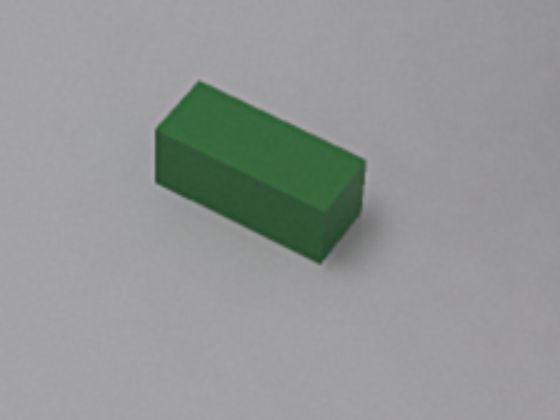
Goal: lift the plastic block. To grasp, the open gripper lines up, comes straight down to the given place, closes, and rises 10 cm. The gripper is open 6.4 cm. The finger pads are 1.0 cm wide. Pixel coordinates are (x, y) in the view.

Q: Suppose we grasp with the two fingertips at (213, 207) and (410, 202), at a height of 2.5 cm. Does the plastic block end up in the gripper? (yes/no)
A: no
